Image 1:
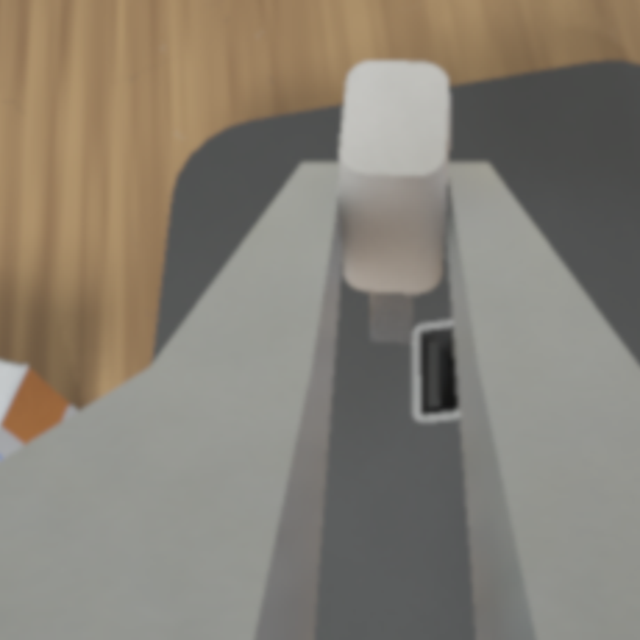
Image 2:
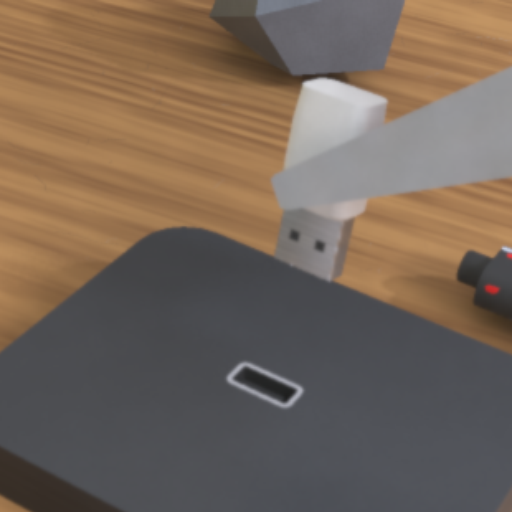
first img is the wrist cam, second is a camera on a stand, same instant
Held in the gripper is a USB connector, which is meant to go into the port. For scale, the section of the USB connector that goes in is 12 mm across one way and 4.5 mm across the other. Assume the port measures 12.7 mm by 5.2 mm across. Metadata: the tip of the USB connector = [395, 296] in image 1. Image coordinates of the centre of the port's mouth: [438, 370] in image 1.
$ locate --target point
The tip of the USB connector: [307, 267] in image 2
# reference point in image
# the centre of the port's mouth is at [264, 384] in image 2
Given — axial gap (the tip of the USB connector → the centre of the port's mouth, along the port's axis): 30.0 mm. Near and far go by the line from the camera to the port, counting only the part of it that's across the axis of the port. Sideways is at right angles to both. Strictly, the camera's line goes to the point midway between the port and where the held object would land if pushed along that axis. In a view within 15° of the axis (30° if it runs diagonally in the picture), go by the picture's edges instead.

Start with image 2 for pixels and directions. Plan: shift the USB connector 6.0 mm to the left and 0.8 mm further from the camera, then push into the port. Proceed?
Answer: No. Swing the USB connector's rear end 6° to the left and 14° nearer to the camera, pivoting on its tip. Twist it 3° anticlockwise, as seen from its rear end. Then make that move, and slide it straight in.
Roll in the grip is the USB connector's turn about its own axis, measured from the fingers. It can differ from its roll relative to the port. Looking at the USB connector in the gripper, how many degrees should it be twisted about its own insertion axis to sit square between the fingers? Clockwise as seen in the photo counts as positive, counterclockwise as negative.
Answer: -3°
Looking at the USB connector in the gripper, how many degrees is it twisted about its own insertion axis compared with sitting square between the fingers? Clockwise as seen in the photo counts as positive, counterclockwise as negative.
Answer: 3°
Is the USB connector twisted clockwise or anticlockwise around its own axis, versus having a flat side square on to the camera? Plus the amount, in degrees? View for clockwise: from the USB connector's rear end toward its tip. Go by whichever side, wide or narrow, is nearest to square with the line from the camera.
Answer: Clockwise, 27°
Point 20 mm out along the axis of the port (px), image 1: [400, 297]
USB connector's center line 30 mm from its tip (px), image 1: [395, 128]
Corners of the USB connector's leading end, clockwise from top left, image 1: [378, 250], [417, 252], [412, 344], [371, 342]
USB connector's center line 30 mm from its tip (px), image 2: [342, 102]
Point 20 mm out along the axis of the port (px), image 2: [270, 305]
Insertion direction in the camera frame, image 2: [-0.06, 0.72, 0.69]
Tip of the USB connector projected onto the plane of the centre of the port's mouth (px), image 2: [295, 390]
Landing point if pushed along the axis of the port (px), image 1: [454, 407]
